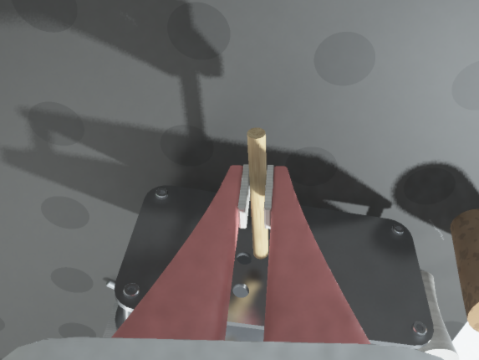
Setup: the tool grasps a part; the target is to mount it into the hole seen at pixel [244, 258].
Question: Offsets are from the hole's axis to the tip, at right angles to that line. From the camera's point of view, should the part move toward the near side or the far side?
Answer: Toward the far side.

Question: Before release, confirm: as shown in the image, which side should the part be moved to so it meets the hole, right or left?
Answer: Left

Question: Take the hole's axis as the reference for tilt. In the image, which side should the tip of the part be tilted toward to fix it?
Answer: Left

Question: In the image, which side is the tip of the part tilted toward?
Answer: Right
